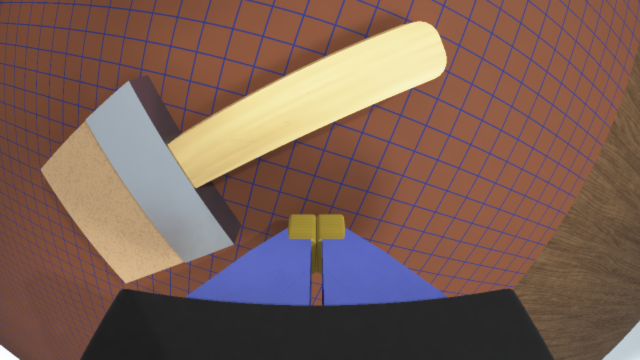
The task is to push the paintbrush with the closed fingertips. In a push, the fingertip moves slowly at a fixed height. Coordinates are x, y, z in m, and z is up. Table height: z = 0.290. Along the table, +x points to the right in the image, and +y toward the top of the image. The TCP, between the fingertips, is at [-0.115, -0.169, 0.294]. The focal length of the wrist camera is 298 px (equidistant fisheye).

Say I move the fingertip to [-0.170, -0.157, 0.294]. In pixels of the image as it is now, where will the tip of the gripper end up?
[177, 204]

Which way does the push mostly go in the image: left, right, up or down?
left

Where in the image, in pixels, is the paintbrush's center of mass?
[168, 171]

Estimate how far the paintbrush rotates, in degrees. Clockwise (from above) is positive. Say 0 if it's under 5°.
20
